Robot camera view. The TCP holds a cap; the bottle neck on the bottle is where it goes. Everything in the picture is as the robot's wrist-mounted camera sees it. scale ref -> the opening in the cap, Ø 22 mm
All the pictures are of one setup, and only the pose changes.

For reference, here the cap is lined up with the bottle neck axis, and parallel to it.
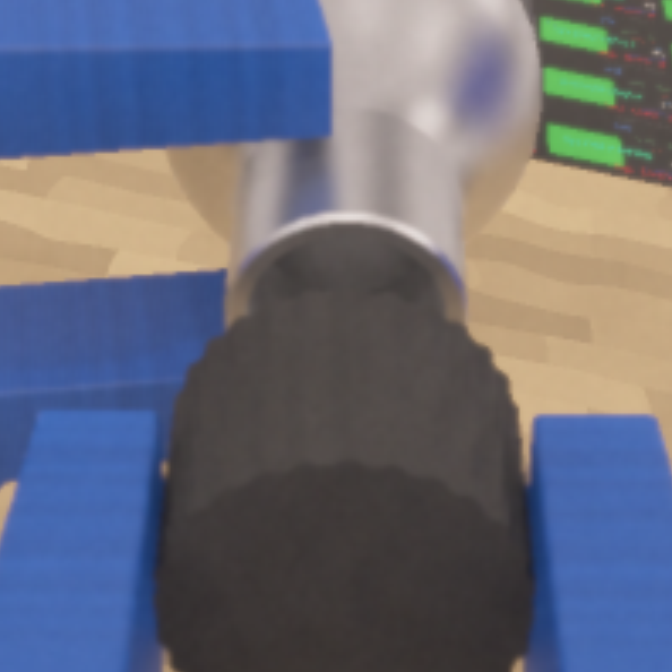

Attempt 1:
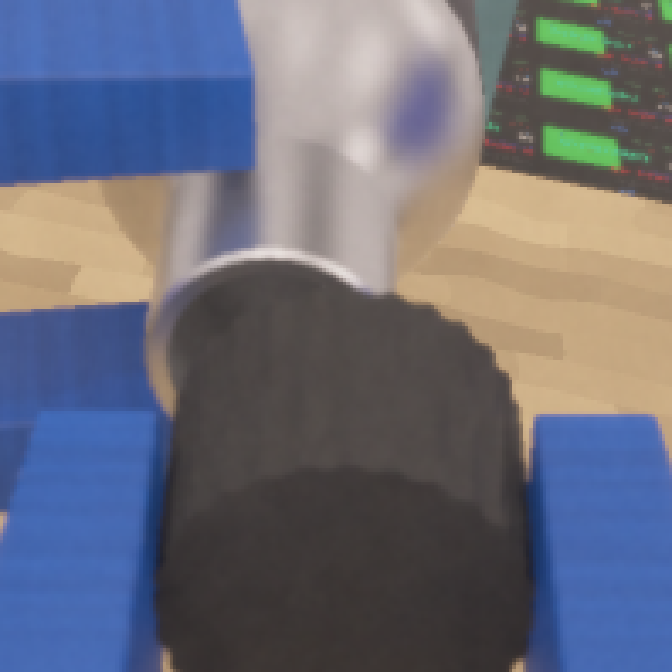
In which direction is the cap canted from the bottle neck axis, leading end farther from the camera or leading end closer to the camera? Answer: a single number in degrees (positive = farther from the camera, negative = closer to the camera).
-1

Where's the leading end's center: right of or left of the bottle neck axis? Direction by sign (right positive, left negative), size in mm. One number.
6.2

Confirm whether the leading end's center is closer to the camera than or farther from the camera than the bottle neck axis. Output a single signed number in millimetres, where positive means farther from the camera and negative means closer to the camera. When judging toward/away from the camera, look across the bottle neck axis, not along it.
0.9

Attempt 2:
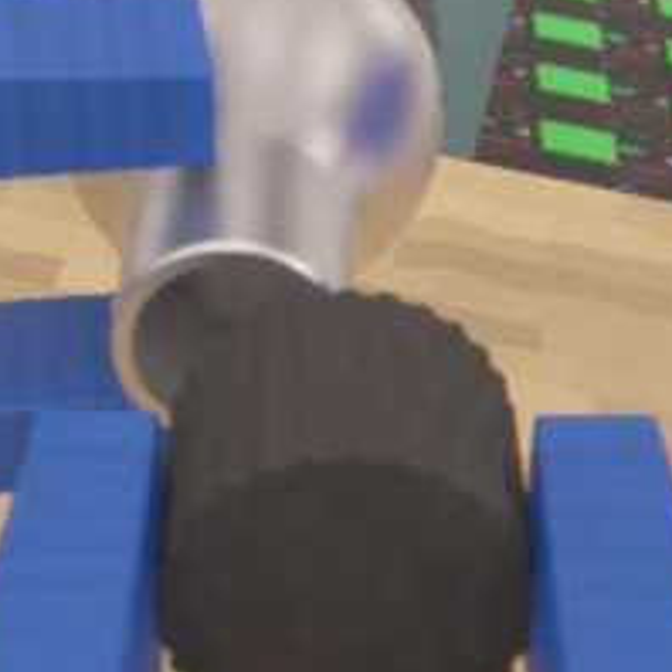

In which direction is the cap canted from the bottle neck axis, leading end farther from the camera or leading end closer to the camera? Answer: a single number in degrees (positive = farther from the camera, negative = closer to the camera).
1

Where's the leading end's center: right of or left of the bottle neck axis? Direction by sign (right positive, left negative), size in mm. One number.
9.3

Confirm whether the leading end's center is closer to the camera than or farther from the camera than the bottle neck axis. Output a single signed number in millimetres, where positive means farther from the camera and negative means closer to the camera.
-2.0

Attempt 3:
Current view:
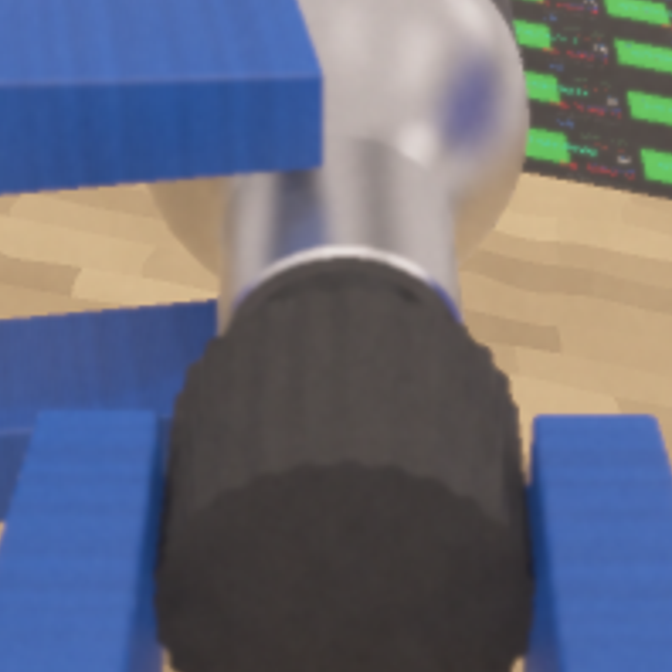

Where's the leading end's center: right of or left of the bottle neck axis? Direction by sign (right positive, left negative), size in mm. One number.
0.0

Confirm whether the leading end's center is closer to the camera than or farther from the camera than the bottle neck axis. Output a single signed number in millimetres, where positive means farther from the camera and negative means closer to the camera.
0.0

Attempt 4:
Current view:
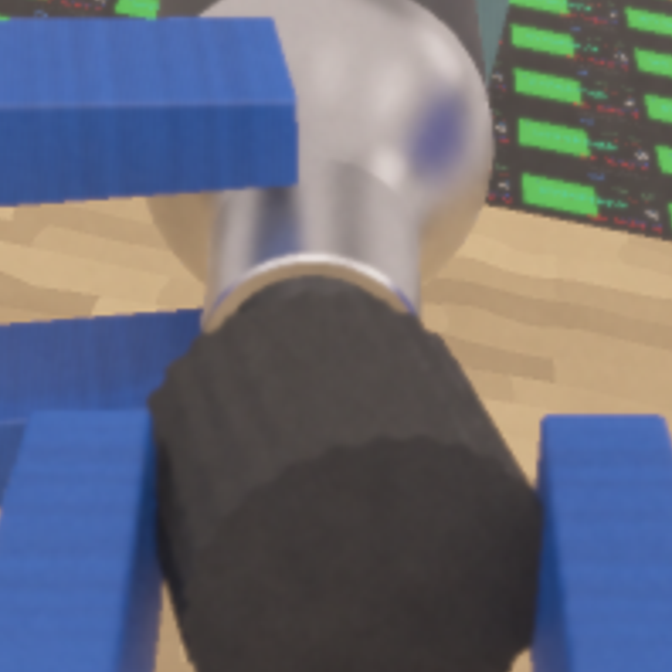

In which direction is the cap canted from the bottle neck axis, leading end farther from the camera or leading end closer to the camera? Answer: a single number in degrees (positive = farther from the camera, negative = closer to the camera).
4

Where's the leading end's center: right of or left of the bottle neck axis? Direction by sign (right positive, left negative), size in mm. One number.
-0.6

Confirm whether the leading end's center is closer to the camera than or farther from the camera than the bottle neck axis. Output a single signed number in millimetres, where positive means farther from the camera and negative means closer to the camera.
-9.3

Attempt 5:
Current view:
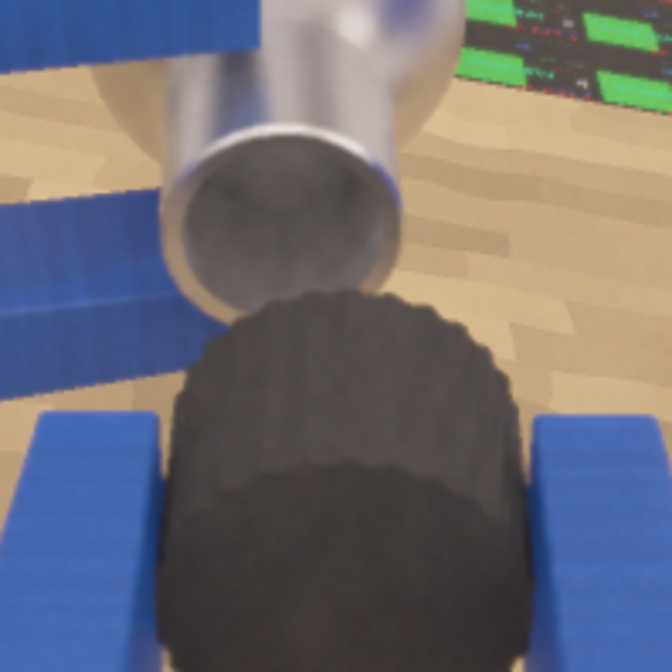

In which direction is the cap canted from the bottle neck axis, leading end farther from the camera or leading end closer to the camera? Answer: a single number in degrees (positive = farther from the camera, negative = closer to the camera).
2

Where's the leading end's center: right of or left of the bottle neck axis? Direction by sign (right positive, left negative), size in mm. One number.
4.0

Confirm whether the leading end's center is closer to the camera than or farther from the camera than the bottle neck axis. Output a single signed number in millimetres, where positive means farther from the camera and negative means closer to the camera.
5.6
